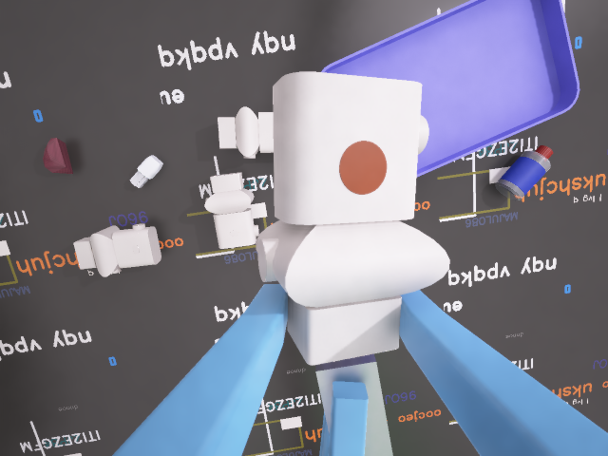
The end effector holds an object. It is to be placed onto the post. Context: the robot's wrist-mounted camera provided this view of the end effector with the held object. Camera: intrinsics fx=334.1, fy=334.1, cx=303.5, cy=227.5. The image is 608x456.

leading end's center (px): (340, 338)
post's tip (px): (343, 354)
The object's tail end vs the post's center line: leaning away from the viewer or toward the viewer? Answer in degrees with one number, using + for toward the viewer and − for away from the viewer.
0
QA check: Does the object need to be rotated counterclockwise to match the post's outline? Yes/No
No
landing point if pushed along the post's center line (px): (348, 381)
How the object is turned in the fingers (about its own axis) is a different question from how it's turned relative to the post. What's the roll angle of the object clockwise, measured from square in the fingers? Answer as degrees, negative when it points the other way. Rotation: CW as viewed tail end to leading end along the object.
-20
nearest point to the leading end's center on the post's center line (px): (336, 316)
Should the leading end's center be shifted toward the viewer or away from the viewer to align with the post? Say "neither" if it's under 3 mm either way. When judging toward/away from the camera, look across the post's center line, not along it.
away
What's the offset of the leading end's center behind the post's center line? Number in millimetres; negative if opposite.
-15
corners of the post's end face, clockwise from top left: (315, 348), (369, 339), (376, 361), (315, 371)
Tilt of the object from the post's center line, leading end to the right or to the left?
left
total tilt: 11°
